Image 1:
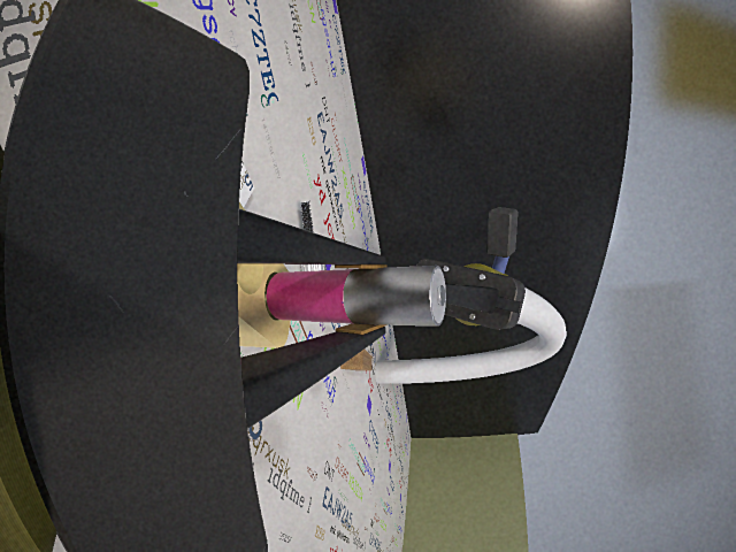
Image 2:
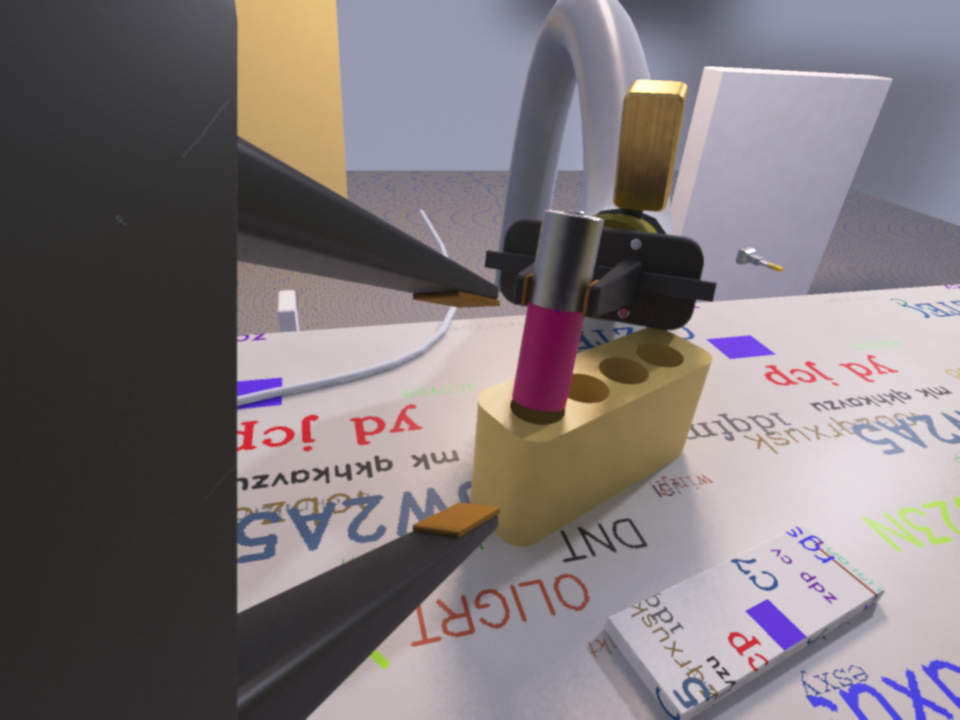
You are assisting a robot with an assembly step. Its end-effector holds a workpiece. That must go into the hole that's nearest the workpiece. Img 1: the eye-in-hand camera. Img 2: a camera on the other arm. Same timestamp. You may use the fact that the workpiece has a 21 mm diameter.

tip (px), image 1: (282, 296)
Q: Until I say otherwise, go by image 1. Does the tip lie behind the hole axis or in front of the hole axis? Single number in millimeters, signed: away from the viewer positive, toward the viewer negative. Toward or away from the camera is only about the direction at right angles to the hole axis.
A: 0
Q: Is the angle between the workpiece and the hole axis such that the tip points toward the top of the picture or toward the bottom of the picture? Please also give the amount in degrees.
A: up, 2°
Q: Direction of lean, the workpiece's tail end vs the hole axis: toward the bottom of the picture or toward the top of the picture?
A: down
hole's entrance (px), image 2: (537, 407)
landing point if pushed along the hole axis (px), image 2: (537, 407)
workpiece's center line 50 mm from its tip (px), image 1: (386, 296)
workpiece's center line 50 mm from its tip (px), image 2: (563, 271)
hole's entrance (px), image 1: (276, 296)
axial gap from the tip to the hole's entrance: 3 mm
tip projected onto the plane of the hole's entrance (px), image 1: (276, 296)
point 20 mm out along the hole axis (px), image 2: (544, 363)
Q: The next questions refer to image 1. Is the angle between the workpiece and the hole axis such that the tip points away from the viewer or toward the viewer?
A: away
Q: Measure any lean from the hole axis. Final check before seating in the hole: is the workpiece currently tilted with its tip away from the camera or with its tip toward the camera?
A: It is tilted with its tip 15° away from the camera.
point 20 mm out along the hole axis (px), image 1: (318, 295)
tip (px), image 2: (538, 401)
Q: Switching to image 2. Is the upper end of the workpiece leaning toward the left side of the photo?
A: No
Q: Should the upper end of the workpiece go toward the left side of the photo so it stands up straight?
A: Yes
